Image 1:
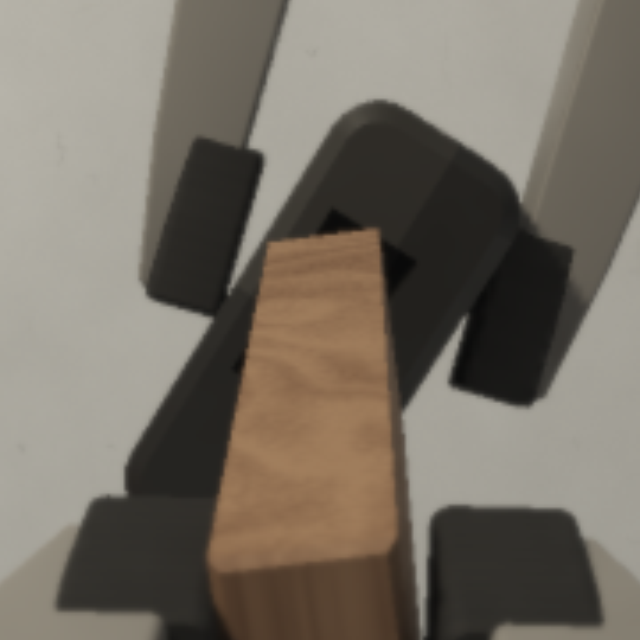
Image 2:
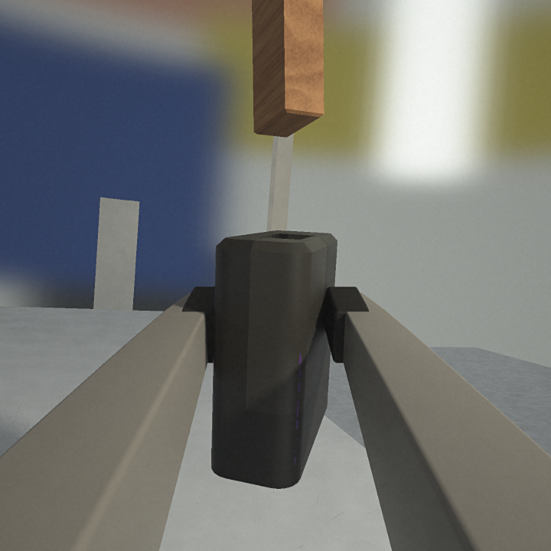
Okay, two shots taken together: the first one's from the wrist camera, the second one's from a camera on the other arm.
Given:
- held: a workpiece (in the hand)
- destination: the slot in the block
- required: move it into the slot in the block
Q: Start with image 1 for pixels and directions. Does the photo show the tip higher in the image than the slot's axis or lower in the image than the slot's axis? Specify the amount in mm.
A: Higher, 0.9 mm
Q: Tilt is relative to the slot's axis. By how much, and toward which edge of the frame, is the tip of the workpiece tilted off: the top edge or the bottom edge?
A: 7° toward the top edge
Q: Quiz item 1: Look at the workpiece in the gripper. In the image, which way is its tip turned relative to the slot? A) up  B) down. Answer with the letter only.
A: A
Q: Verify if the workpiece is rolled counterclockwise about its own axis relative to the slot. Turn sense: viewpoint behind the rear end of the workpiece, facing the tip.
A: Yes
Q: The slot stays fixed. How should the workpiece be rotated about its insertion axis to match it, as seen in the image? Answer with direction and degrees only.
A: clockwise 39 degrees
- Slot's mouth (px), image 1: (324, 316)
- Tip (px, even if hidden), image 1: (337, 337)
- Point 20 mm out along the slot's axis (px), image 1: (317, 339)
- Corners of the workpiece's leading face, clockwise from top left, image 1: (277, 247), (372, 234), (396, 426), (304, 437)
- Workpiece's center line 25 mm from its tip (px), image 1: (335, 417)
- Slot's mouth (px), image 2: (288, 236)
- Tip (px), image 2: (286, 126)
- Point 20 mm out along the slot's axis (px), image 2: (292, 154)
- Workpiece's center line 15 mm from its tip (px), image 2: (285, 62)
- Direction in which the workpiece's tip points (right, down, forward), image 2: [0.01, 1.00, 0.03]
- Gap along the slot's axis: 26.3 mm
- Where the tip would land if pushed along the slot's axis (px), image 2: (281, 236)
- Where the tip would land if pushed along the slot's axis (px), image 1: (344, 307)
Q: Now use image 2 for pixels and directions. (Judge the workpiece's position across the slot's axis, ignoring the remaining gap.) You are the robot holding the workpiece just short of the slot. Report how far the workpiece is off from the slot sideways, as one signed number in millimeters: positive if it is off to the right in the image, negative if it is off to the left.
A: -1.7 mm
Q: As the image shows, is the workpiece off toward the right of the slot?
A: No
